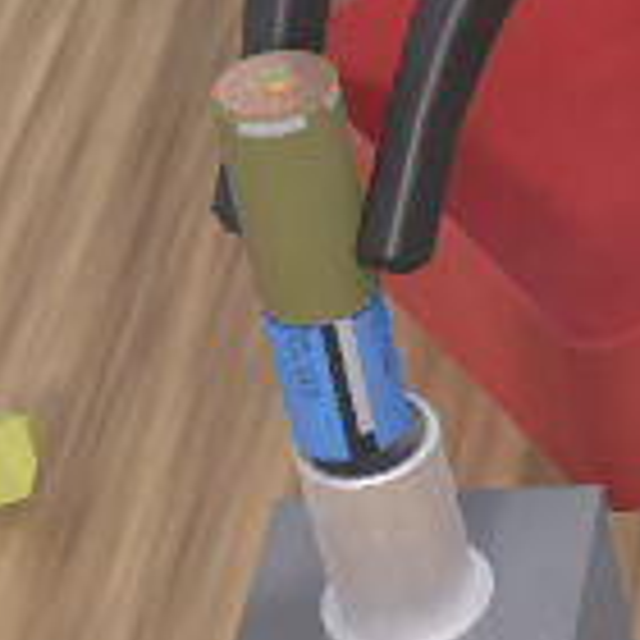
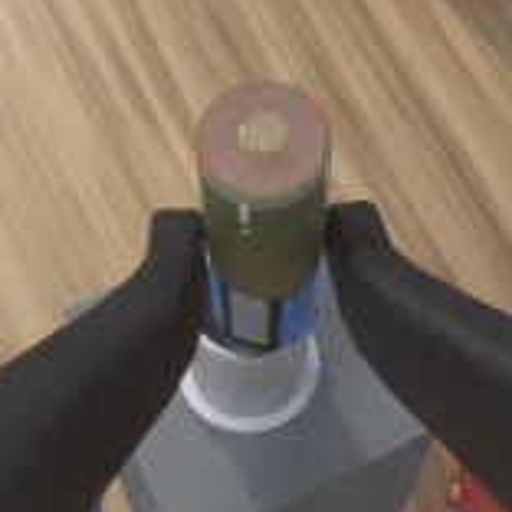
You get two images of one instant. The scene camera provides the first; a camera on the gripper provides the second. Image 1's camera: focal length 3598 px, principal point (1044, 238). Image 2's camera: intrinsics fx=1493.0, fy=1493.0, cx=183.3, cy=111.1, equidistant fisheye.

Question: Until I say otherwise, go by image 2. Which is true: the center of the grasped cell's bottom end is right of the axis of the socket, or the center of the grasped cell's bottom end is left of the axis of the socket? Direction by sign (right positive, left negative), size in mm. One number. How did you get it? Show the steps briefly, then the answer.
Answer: Tip at (266, 301), socket at (247, 300)
Gap along the axis ≈ 0.6 mm
Pushed straight in, it lands at (266, 303)
Its miss has a component of 18.5 px right
Scale that way ≈ 7.43 px/mm
Offset = 18.5 / 7.43 = 2.5 mm
Answer: 2.5
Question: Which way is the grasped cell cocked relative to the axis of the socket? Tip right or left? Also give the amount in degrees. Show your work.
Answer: Tip at (266, 301)
50 mm back along its center line: (263, 138)
If it were straight, that would be at (270, 129)
The difference has a component of 6.8 px left
At about 9.63 px/mm, that's 6.8 / 9.63 = 0.7 mm
Its top leans asin(0.7 / 50) = 1° that way, so its tip points right
Answer: Right, 1°
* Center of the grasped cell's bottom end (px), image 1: (350, 423)
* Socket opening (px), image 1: (365, 434)
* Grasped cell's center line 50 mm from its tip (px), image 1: (272, 84)
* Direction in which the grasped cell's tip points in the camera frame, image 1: [0.06, 0.79, 0.61]
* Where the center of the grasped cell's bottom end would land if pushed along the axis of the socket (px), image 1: (351, 427)
